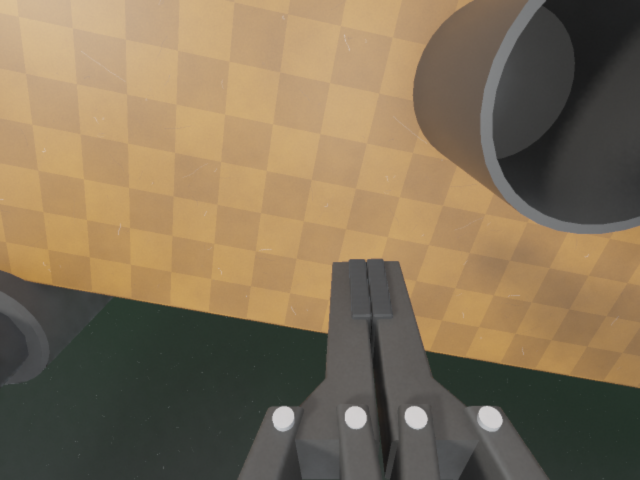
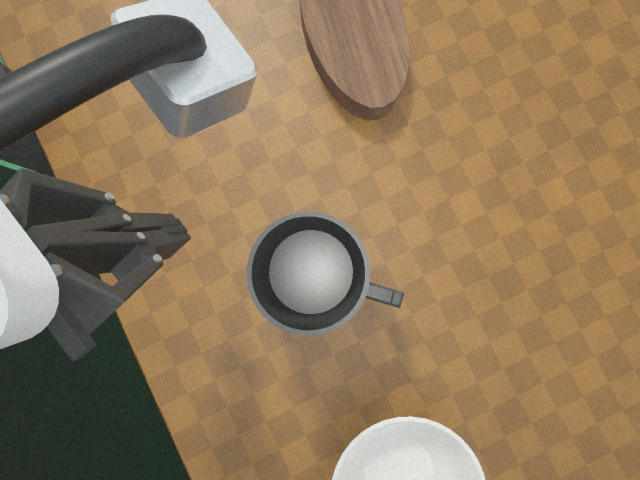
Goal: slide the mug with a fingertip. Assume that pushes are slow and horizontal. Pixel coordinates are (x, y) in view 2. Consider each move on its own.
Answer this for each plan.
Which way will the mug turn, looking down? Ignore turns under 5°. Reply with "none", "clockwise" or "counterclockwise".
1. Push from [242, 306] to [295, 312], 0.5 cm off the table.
counterclockwise
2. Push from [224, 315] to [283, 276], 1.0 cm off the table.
clockwise
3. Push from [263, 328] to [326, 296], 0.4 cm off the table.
counterclockwise
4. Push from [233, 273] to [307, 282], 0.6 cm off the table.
counterclockwise
